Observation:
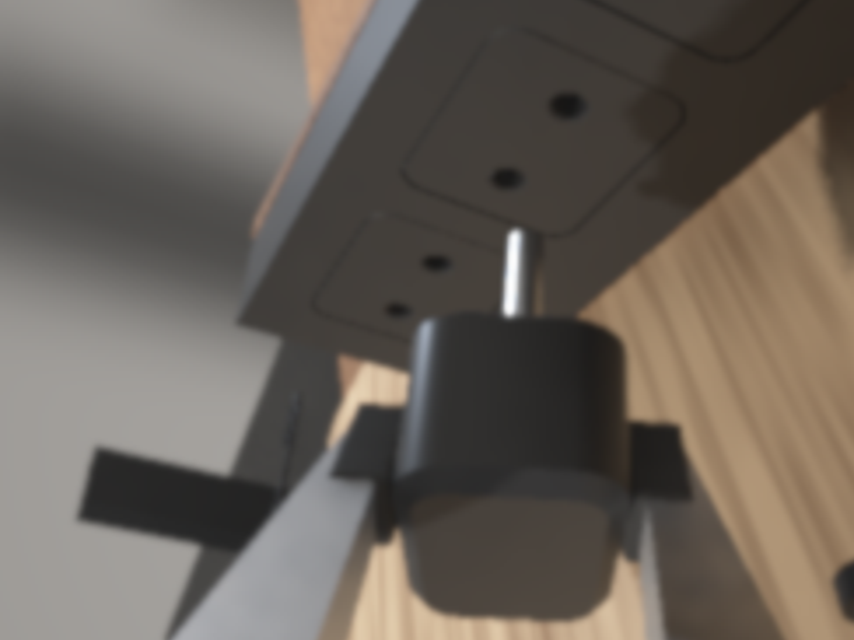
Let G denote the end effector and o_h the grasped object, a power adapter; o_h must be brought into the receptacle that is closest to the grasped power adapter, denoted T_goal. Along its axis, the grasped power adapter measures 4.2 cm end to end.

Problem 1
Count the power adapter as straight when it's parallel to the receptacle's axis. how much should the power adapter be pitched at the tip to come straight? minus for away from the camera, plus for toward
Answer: +8°

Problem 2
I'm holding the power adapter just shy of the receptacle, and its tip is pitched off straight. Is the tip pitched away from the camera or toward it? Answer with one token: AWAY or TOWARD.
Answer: AWAY

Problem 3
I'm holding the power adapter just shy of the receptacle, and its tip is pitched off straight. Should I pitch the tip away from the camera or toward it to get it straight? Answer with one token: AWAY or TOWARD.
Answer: TOWARD

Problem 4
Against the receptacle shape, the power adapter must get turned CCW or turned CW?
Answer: CW

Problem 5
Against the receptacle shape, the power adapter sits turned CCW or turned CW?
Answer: CCW
